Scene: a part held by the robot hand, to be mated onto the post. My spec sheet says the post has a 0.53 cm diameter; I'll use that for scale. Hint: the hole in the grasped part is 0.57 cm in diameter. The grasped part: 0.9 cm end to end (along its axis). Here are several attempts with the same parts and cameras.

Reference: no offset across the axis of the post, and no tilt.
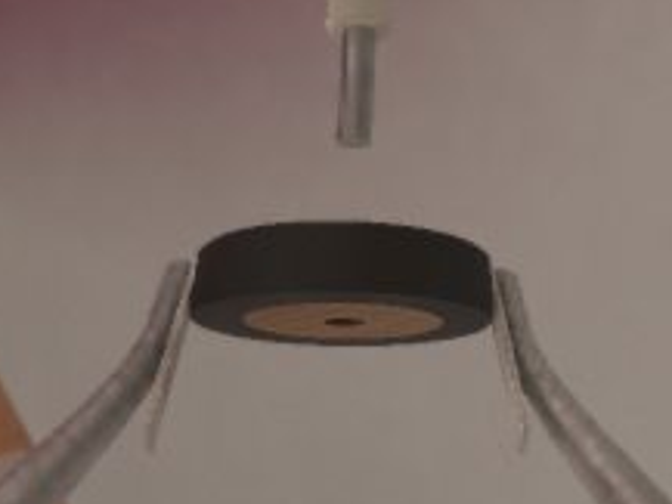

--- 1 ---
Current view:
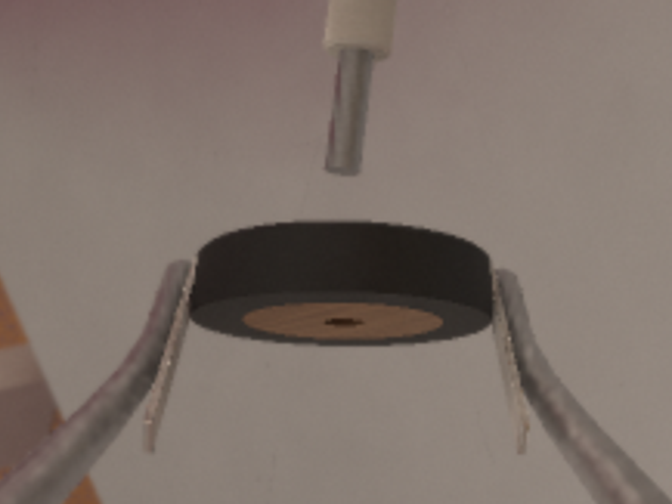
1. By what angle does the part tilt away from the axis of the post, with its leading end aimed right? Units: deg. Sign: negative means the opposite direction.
-3.6
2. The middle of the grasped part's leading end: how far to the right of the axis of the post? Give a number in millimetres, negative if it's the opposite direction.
2.3
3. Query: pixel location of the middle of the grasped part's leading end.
[347, 257]
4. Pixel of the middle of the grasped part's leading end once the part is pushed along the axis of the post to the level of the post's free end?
[357, 174]
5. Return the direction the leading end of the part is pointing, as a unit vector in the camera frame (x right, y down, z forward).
[-0.01, -0.90, 0.43]

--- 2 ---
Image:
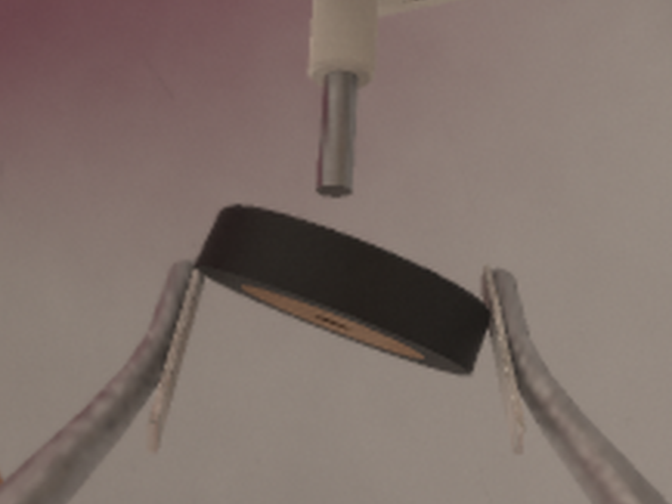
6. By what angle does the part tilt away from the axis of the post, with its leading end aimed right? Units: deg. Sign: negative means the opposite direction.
19.6
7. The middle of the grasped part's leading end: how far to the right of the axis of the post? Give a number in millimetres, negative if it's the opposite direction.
4.0
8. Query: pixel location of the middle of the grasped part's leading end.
[357, 261]
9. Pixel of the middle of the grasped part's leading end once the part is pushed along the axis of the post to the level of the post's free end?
[361, 194]
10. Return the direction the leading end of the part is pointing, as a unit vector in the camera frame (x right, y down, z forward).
[0.34, -0.87, 0.37]

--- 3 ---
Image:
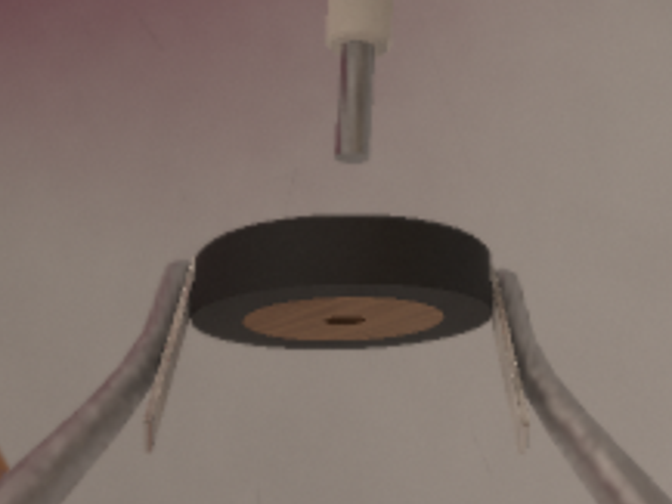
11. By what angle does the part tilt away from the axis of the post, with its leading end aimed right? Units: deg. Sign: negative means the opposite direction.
-2.2
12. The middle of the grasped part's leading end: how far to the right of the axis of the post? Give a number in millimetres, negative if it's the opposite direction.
-0.1
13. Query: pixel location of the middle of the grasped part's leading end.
[345, 256]
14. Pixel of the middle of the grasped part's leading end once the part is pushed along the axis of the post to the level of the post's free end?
[351, 153]
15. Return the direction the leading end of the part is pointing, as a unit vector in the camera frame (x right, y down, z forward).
[-0.05, -0.89, 0.46]

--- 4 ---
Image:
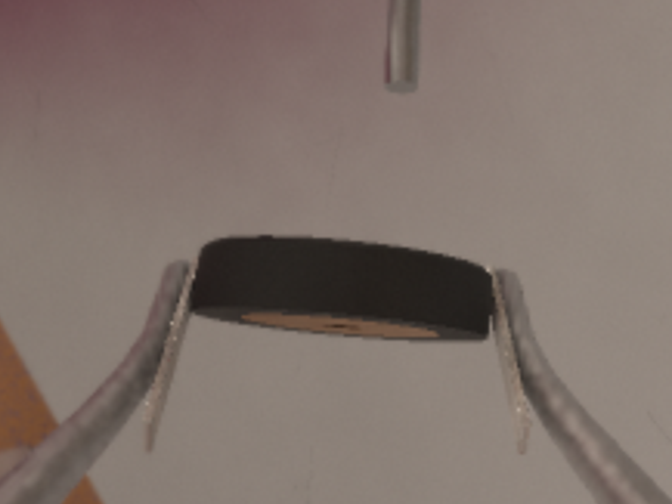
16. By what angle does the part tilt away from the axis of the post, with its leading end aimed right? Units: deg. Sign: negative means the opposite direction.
4.3
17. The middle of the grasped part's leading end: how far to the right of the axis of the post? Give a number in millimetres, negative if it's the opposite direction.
-6.6
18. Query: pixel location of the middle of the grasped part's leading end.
[349, 261]
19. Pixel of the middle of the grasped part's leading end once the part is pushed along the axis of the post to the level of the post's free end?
[359, 83]
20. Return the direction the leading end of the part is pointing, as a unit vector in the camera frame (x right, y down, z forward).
[0.08, -0.94, 0.35]

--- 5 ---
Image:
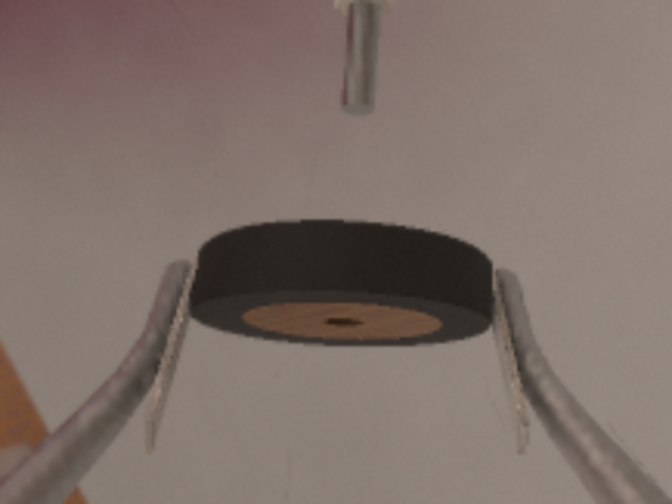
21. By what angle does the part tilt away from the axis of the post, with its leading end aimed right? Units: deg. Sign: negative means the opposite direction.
0.9
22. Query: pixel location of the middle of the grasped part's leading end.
[348, 257]
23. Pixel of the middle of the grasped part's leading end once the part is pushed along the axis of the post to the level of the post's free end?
[358, 89]
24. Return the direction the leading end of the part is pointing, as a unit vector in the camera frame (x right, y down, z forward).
[0.01, -0.90, 0.43]

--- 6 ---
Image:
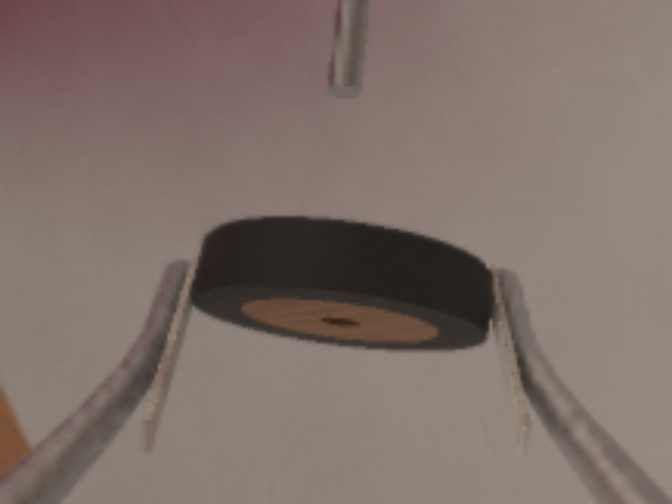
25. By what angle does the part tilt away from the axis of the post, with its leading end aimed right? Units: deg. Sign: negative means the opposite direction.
3.7
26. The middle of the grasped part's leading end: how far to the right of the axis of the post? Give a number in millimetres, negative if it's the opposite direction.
3.6
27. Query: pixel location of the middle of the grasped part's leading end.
[351, 258]
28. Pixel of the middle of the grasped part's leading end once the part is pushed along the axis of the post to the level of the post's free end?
[367, 92]
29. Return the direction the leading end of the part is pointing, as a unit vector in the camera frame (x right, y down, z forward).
[0.10, -0.89, 0.44]

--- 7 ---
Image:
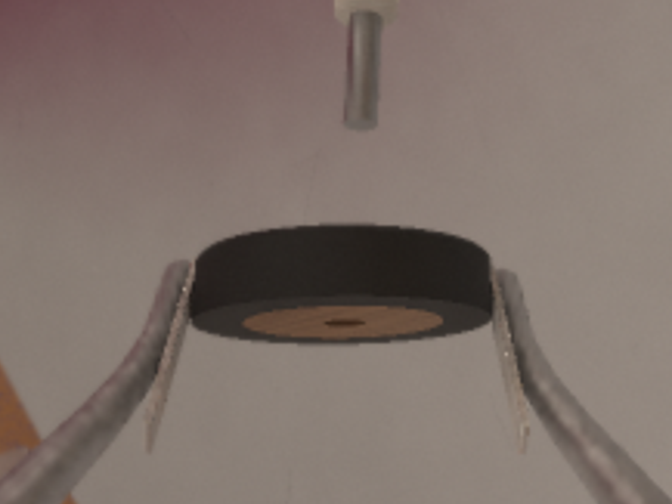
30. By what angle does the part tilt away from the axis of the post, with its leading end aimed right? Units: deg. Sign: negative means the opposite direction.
-1.7
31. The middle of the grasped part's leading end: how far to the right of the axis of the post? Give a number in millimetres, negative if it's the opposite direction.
-1.0
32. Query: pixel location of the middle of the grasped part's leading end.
[346, 258]
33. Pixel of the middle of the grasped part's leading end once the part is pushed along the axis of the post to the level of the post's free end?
[353, 119]
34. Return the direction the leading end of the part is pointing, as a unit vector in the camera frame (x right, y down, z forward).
[-0.04, -0.91, 0.41]
